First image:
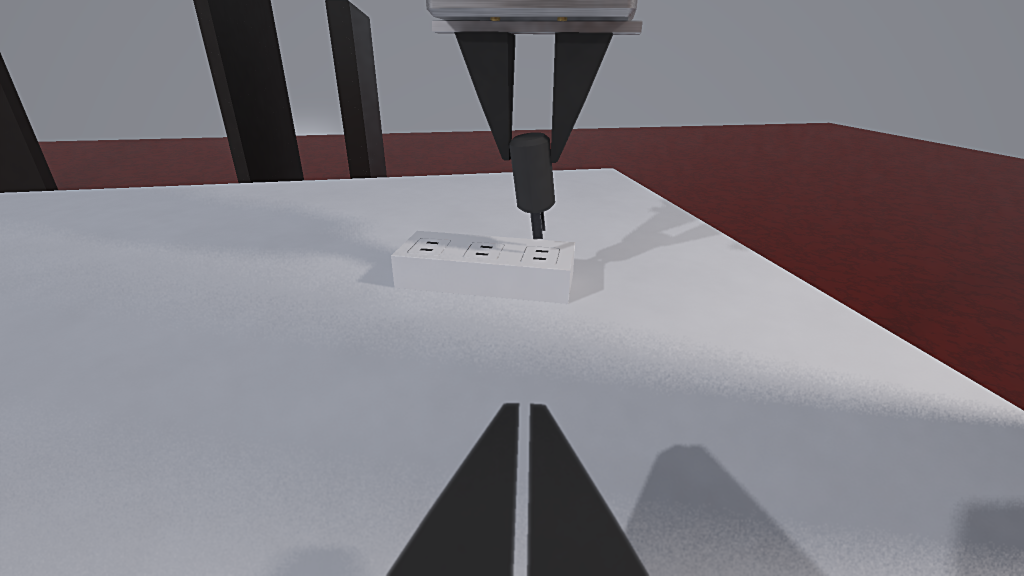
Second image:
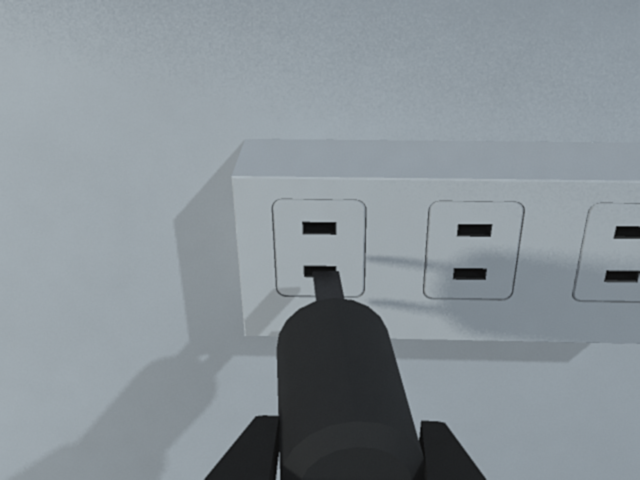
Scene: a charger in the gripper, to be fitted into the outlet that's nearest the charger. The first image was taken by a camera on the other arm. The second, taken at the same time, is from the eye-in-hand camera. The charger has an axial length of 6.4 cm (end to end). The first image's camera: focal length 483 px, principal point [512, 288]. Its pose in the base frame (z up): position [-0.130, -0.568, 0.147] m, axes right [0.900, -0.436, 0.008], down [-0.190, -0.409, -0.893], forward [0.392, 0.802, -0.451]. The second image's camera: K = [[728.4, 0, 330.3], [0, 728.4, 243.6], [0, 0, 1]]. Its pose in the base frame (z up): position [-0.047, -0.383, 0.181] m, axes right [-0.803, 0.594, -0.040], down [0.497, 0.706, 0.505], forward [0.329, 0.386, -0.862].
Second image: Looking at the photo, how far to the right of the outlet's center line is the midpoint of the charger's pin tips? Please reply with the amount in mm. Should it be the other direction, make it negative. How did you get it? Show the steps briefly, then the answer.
Tip at [325, 296], outlet at [319, 250]
Gap along the axis ≈ 11.6 mm
Pushed straight in, it lands at [327, 270]
Its miss has a component of 10.0 px to the right
Scale that way ≈ 3.94 px/mm
Offset = 10.0 / 3.94 = 2.5 mm
=> +2.5

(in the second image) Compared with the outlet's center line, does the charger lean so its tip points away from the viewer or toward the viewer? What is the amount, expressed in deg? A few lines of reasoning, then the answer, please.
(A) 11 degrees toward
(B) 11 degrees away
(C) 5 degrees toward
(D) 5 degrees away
If it were straight, the charger would be seen about 35° from end-on
It's seen about 30° from end-on
Its rear end leans 35 - 30 = 5° toward the viewer, so its tip points away from the viewer
=> D

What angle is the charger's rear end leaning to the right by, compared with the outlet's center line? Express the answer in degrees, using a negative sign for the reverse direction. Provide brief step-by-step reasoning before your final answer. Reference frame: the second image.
Tip at [325, 296]
50 mm back along its center line: [346, 435]
If it were straight, that would be at [312, 451]
The difference has a component of 31.8 px to the right
At about 5.5 px/mm, that's 31.8 / 5.5 = 5.8 mm
Its rear end leans asin(5.8 / 50) = 7° that way, so its tip points to the left
=> +7

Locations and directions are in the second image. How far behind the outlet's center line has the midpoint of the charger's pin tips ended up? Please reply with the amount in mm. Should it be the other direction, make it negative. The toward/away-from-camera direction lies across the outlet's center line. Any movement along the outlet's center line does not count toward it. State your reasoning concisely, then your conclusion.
The second image: tip at [325, 296], outlet at [319, 250]
The first image: tip at [539, 234], outlet at [540, 254]
Let g be the gap along the axis, d the offset away from the second image's camera, and s the offset to the right in the second image
s ≈ 2.5 mm
In the second image it looks 11.0 mm out along the axis: 0.52 g + 0.86 d - 0.01 s = 11.0
In the first image it looks 13.1 mm out along the axis: 0.92 g + 0.38 d + 0.08 s = 13.1
Solving: g = 11.6 mm, d = 5.8 mm
=> +5.8

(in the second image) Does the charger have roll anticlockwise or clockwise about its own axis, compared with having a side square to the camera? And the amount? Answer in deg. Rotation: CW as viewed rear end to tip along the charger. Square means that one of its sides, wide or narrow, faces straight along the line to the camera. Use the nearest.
Clockwise, 8 degrees

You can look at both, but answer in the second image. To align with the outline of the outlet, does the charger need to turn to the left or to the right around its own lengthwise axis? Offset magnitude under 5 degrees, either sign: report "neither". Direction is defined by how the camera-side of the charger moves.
neither
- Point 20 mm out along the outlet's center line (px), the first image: [541, 225]
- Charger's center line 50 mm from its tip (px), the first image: [531, 159]
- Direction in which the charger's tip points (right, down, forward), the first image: [0.13, 0.86, 0.49]
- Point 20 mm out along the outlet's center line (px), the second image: [314, 295]
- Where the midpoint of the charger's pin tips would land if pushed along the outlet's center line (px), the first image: [538, 251]
